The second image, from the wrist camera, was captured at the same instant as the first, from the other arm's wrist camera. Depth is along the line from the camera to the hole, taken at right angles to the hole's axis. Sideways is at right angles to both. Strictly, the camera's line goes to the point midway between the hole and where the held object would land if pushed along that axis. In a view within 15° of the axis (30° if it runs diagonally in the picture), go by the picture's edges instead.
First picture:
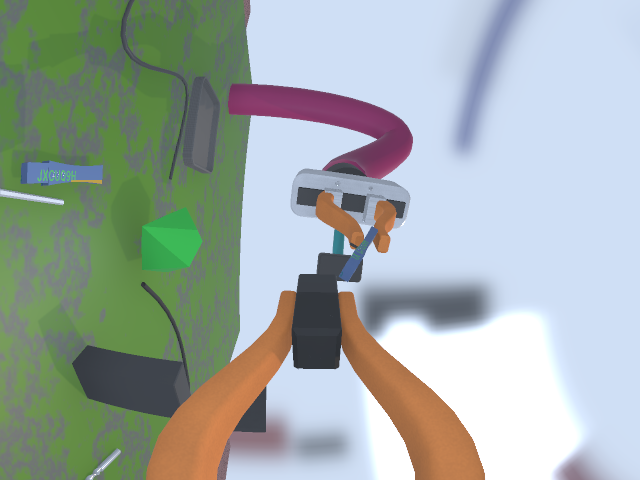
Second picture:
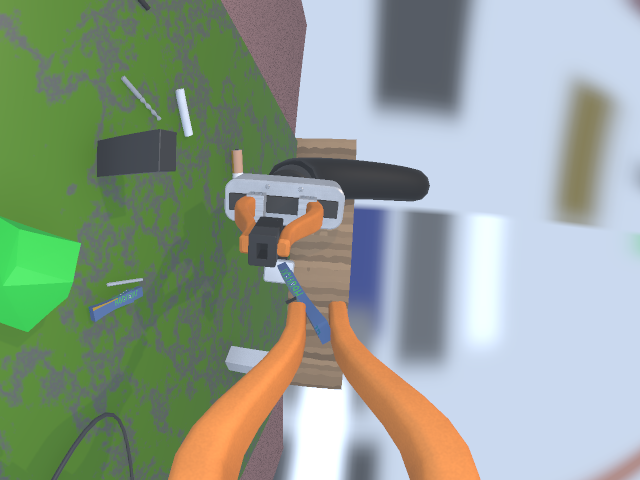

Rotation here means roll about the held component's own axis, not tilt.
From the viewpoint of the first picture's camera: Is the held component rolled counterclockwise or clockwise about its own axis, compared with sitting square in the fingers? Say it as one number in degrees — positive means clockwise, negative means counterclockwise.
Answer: 18
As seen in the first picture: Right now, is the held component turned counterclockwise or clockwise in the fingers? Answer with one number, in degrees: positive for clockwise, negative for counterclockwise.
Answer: 18
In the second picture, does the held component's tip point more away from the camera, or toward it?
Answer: away
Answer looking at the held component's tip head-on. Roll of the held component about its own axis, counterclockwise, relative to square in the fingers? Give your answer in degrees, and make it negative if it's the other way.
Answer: -18
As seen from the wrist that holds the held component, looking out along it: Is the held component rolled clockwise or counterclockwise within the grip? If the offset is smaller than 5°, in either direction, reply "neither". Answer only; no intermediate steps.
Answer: counterclockwise
